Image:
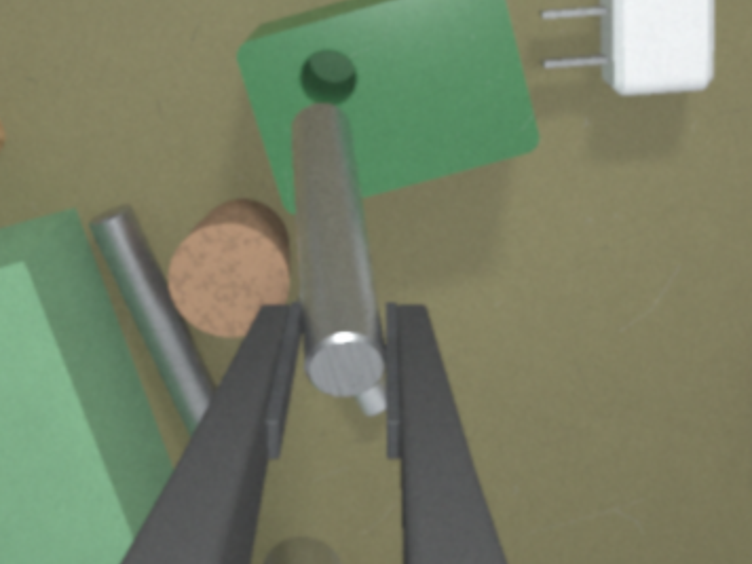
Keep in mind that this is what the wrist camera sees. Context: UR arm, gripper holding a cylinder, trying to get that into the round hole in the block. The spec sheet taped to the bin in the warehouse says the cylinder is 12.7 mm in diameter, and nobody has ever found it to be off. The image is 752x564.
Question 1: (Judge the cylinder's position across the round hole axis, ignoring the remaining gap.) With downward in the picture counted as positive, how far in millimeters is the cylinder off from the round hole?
+5 mm
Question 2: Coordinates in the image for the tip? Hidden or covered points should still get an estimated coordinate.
(321, 128)
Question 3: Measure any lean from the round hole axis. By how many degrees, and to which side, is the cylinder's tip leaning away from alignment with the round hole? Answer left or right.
6 degrees, left
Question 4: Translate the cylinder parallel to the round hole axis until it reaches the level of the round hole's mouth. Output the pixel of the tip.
(328, 98)
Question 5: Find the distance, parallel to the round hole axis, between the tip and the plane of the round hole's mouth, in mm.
Can't tell exactly when looking along the axis: about 22 to 49 mm. A look from the side would help.
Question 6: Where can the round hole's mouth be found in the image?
(328, 79)
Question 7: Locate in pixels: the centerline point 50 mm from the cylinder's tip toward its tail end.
(336, 271)
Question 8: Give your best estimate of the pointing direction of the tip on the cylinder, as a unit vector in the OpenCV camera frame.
[-0.10, -0.53, 0.84]
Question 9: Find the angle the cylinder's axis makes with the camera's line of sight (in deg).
30°
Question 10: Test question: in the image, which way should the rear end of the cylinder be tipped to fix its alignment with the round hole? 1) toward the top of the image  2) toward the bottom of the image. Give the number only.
1
